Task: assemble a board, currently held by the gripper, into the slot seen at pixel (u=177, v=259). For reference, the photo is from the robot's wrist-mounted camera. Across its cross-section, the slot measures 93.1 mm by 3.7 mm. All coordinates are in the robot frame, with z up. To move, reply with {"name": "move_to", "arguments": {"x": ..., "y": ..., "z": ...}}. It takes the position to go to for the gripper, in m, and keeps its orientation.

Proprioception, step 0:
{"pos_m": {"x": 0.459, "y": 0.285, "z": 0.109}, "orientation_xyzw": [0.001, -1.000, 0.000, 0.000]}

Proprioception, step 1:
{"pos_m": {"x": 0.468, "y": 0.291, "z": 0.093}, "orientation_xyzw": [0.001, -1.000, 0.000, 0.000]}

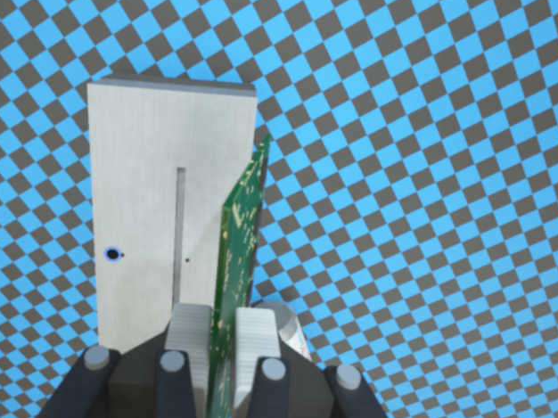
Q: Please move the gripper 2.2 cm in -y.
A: {"name": "move_to", "arguments": {"x": 0.468, "y": 0.269, "z": 0.093}}
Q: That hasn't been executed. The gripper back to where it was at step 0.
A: {"name": "move_to", "arguments": {"x": 0.459, "y": 0.285, "z": 0.109}}
